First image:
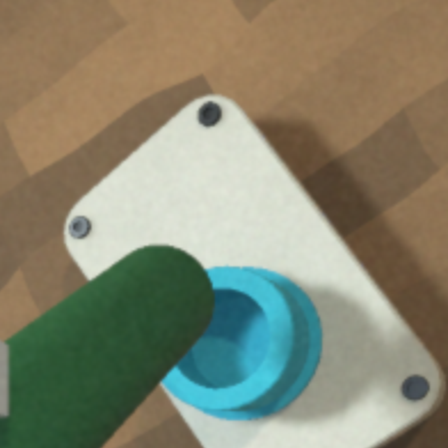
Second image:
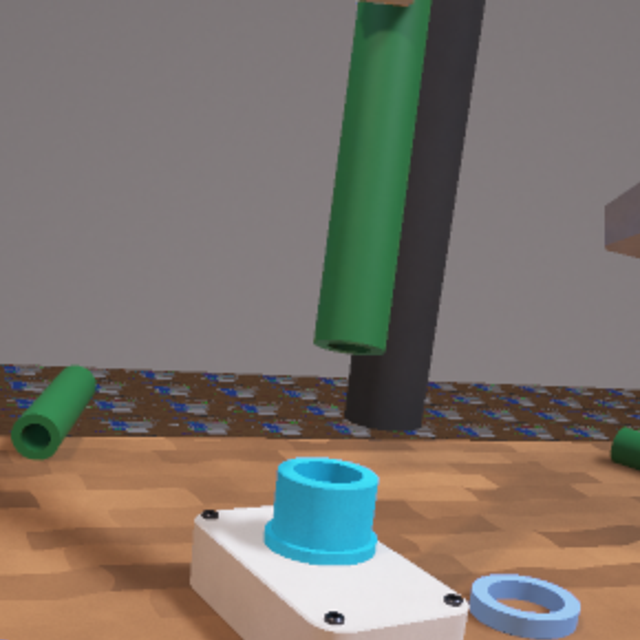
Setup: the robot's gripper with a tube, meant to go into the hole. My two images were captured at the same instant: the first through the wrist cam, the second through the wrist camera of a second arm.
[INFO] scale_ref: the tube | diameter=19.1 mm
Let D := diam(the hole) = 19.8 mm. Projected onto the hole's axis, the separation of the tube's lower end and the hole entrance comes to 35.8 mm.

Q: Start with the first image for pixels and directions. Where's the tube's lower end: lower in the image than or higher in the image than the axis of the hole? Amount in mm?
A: 4.1 mm higher

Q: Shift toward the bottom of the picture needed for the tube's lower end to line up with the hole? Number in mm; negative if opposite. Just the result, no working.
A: 4.1

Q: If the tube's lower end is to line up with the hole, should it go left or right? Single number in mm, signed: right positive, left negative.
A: 1.8

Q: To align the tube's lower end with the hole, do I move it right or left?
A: Right

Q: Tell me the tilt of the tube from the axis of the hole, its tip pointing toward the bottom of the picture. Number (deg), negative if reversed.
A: -19
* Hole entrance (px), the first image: [218, 338]
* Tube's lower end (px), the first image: [158, 301]
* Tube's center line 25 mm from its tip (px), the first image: [112, 341]
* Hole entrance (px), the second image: [328, 472]
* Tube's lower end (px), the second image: [349, 347]
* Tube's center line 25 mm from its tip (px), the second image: [361, 253]
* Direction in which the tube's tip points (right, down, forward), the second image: [-0.13, 0.99, 0.01]
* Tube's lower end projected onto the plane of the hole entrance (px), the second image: [333, 477]
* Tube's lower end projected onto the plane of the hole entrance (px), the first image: [210, 318]

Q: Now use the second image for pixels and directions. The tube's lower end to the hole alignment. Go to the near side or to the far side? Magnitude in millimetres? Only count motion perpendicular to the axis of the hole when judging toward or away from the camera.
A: 4.2 mm to the far side
